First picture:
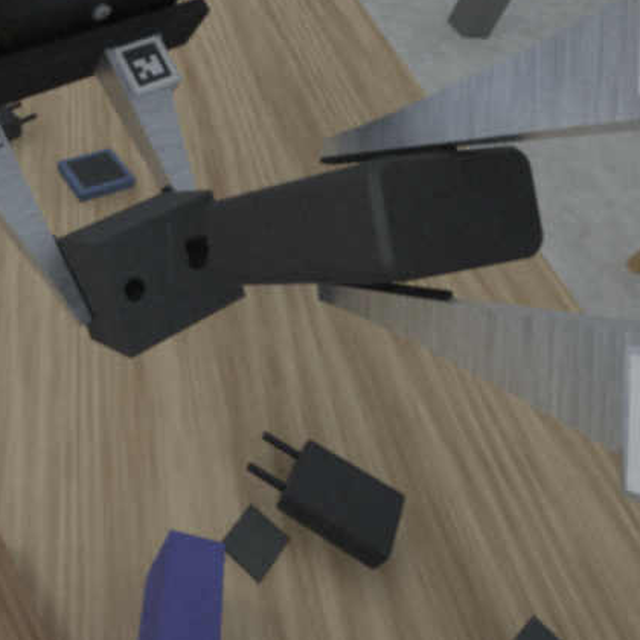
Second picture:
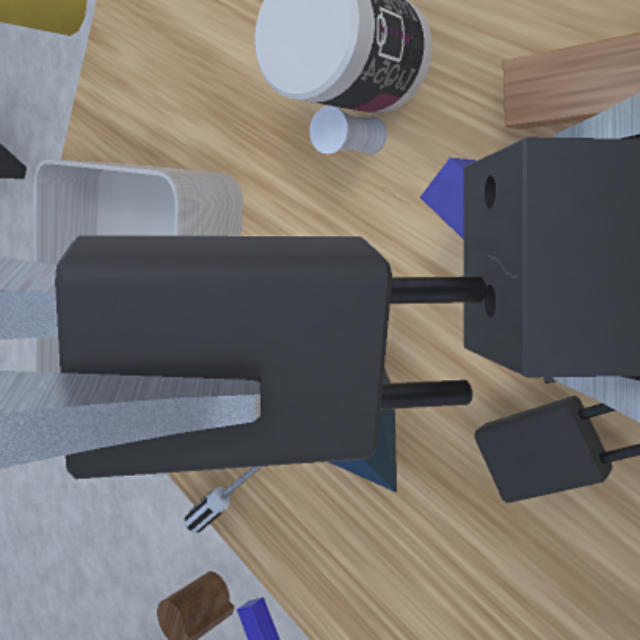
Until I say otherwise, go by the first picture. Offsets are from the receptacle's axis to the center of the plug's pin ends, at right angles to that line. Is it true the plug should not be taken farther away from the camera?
Yes

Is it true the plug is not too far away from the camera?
No

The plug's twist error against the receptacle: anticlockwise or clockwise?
The twist error is clockwise.

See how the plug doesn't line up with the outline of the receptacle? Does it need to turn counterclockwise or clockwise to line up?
counterclockwise

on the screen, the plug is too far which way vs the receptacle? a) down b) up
b

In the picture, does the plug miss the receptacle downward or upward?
It misses upward in the picture.

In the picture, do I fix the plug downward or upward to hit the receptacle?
Fix it downward in the picture.

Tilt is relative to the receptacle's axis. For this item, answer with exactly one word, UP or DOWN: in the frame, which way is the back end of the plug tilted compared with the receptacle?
UP

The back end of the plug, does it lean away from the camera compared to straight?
No

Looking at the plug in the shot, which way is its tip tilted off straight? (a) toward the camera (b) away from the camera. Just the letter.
b

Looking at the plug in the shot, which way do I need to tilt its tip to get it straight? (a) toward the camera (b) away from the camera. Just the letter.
a

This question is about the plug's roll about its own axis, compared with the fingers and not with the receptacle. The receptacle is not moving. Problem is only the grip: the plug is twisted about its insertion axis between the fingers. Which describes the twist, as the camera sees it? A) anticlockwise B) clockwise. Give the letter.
A
